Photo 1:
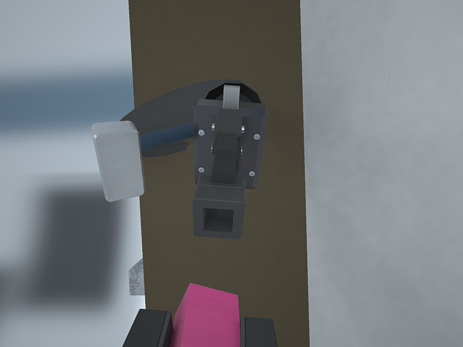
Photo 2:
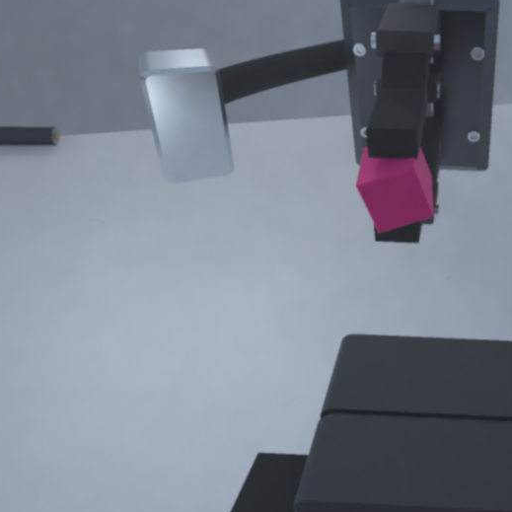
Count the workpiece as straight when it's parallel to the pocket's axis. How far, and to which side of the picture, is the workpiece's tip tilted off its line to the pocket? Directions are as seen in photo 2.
5° to the right
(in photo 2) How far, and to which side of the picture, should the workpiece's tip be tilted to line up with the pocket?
5° to the left
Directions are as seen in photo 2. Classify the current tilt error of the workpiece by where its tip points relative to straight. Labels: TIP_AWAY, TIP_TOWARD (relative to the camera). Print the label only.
TIP_TOWARD
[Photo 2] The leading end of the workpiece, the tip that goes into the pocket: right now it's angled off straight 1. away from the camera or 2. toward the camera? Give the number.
2
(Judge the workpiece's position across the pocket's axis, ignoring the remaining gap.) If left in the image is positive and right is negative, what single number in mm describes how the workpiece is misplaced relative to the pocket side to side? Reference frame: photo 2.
+13.5 mm
